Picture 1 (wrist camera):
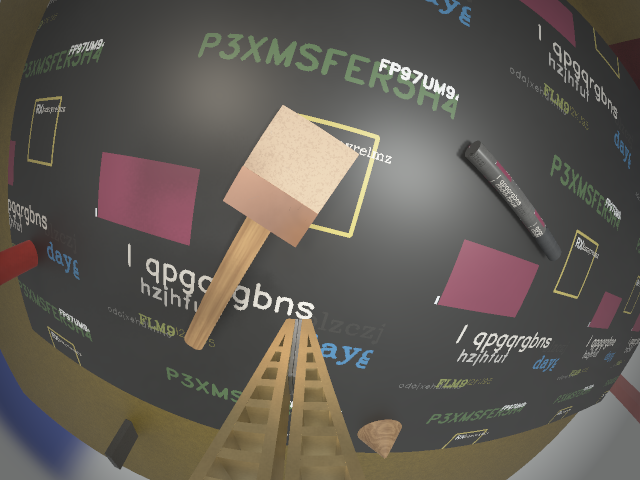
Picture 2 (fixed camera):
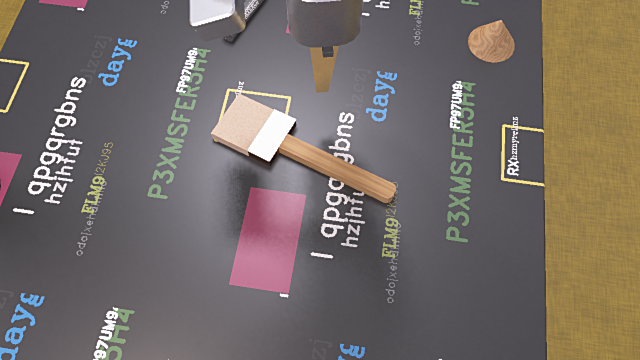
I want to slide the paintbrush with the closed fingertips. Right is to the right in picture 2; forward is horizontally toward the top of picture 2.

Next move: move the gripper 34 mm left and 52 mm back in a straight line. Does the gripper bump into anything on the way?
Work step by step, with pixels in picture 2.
Path of the gripper's tip: (321, 87) to (285, 133)
Height above the table: 62 mm to 62 mm
Nothing is in the way.
Answer: No.
